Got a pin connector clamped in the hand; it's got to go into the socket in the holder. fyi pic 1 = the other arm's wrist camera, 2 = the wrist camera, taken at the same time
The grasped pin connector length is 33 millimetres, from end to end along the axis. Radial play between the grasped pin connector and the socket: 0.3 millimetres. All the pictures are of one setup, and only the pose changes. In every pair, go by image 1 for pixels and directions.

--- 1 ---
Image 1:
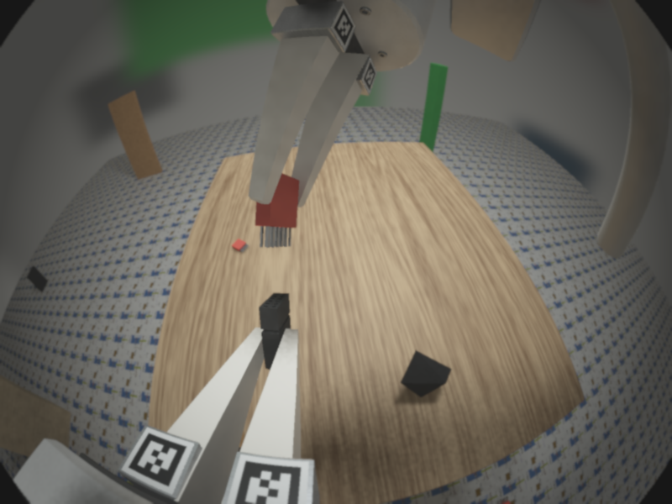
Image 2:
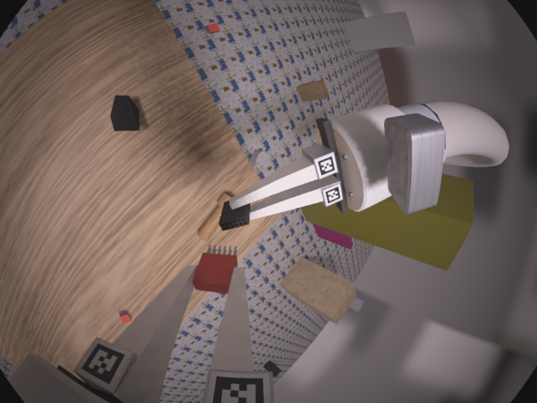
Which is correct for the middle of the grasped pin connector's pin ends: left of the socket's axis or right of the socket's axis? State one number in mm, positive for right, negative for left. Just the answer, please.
1.4
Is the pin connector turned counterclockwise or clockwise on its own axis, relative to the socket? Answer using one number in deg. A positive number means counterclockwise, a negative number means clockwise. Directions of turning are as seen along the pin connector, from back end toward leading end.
-18
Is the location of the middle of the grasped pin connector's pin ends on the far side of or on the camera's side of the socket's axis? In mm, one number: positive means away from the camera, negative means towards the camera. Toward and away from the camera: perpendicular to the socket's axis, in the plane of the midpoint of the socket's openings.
5.1
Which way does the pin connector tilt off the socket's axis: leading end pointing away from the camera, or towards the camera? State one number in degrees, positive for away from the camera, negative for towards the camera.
-2
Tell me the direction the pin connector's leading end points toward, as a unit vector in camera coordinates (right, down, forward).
[-0.05, 1.00, 0.08]

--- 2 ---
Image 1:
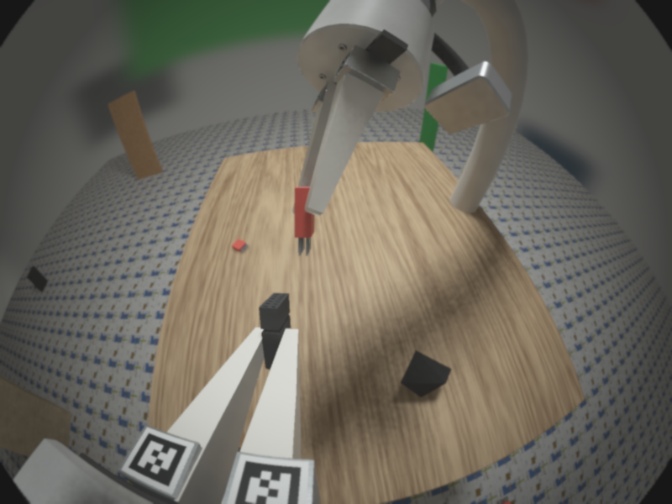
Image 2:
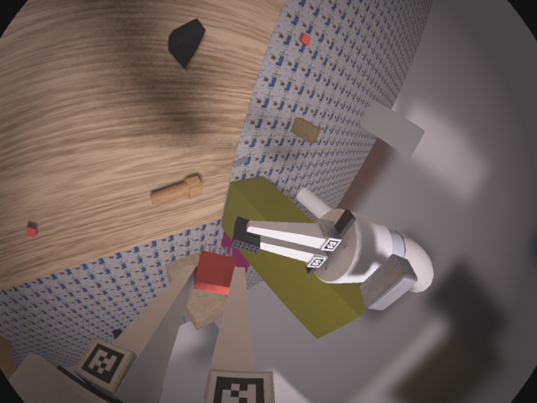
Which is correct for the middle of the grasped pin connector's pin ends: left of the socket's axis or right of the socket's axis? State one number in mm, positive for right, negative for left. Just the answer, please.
15.2
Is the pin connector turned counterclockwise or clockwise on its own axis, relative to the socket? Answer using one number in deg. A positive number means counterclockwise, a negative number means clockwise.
3
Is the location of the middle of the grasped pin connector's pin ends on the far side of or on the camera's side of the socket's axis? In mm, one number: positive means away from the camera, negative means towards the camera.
19.9
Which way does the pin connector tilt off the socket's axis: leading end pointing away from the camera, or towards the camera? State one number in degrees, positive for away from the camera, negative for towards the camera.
4
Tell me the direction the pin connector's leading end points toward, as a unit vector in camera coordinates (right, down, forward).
[-0.02, 0.98, 0.20]

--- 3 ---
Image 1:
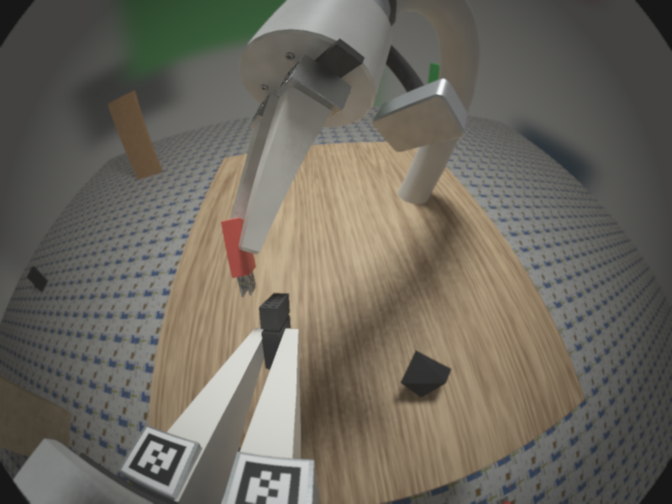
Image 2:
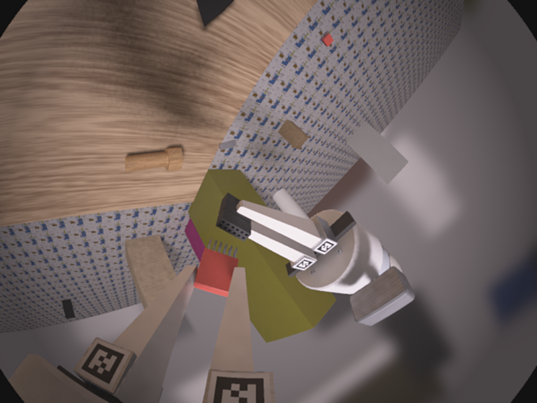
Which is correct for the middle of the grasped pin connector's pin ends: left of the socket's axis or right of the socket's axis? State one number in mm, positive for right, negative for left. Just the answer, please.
-11.5
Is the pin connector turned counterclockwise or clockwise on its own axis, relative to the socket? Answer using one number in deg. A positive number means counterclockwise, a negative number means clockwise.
15
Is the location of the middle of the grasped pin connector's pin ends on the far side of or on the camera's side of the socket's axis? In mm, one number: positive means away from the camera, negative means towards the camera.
4.0
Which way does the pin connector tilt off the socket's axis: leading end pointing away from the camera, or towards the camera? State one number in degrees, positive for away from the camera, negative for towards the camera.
-4
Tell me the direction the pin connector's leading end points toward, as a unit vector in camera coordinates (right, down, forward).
[0.17, 0.98, 0.12]

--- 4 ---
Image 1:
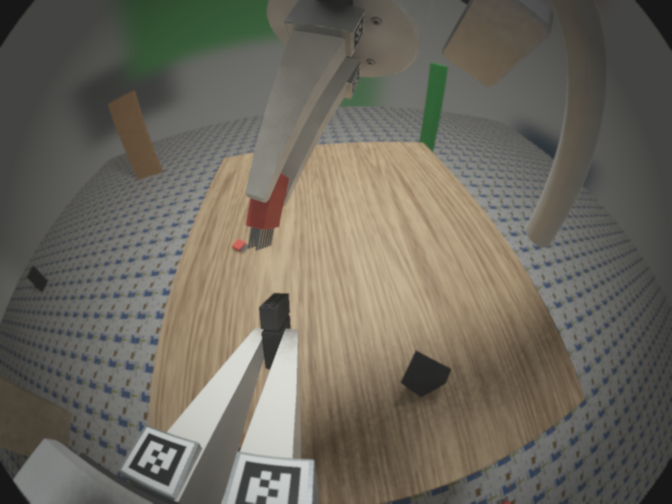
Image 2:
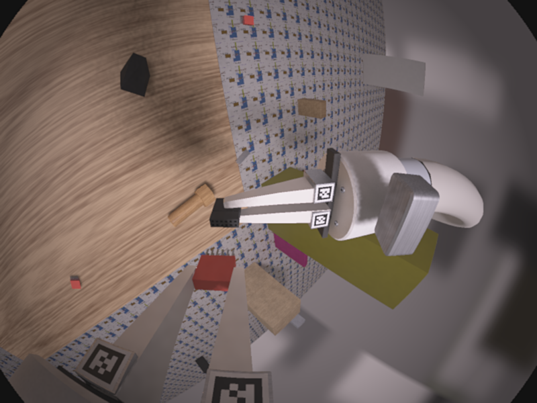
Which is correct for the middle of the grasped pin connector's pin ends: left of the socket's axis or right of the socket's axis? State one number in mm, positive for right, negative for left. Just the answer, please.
-5.6
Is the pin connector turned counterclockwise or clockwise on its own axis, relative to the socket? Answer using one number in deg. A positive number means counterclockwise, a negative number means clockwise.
0
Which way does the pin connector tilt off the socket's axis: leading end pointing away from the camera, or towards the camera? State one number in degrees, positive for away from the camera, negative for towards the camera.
5
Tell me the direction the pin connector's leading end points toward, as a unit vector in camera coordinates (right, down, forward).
[-0.21, 0.97, 0.15]

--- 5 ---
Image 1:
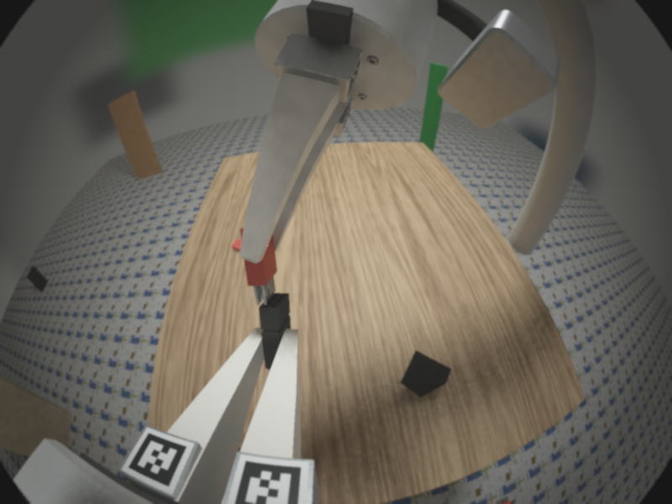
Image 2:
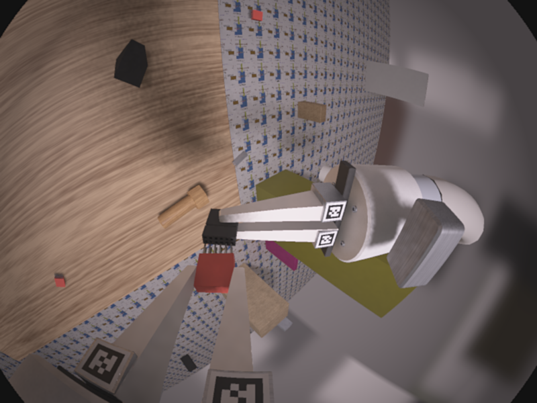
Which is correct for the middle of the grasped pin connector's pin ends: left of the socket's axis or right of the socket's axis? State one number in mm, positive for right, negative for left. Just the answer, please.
-3.7
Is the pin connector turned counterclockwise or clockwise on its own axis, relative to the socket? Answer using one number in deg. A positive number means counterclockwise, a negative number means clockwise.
4
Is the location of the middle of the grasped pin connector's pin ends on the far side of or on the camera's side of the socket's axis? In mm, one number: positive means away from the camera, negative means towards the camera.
1.5
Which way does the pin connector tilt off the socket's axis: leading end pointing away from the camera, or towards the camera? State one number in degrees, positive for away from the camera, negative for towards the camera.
2
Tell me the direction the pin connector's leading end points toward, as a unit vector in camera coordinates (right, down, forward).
[0.07, 0.98, 0.18]
